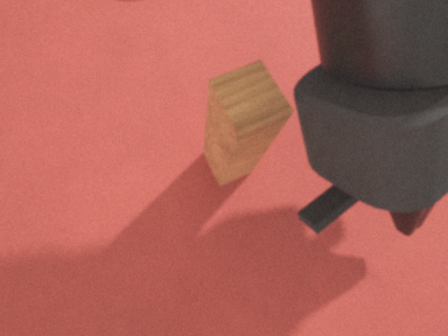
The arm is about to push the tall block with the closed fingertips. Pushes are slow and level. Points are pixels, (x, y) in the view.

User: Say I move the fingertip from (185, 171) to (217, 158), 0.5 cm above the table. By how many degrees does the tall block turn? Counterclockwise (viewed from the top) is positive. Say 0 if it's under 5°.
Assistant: -23
